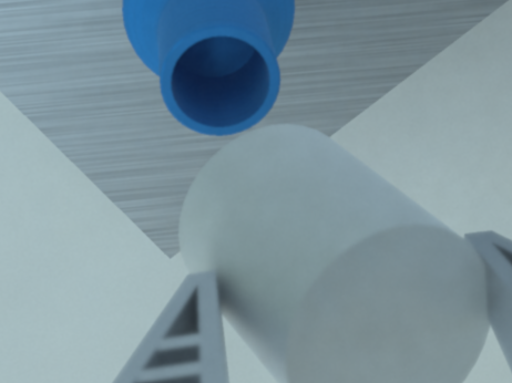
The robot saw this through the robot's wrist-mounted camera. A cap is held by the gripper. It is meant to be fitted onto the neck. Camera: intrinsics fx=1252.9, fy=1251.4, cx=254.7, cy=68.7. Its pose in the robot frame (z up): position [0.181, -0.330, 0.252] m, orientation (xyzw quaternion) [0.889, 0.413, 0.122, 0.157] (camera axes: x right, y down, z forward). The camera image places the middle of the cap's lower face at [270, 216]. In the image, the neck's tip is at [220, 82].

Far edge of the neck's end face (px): [230, 135]
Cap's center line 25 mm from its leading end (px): [376, 318]
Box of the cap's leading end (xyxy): [178, 123, 357, 305]
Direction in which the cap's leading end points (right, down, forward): [-0.41, -0.30, 0.86]
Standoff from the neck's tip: 36.7 mm
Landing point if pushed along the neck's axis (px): [244, 90]
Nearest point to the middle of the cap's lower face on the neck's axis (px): [240, 207]

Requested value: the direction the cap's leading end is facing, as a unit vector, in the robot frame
[-0.16, -0.29, -0.94]

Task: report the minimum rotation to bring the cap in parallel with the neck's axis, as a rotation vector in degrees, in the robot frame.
[17, -10, 0]

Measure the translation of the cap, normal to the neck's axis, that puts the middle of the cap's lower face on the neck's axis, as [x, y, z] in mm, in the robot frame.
[-3.2, -1.8, 0.0]

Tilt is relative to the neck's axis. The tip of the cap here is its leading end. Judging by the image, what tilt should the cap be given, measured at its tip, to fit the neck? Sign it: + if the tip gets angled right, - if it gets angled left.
19°

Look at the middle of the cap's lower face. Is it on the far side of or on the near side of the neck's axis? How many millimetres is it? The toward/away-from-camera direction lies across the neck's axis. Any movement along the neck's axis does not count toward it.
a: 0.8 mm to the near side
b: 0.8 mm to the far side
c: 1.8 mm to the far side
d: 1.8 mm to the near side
c

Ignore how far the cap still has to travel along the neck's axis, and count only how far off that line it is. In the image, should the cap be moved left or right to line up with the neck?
Left

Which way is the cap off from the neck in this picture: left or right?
right

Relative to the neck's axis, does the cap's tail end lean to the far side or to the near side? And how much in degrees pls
0 degrees

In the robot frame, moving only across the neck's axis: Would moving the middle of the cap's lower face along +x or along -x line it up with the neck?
-x
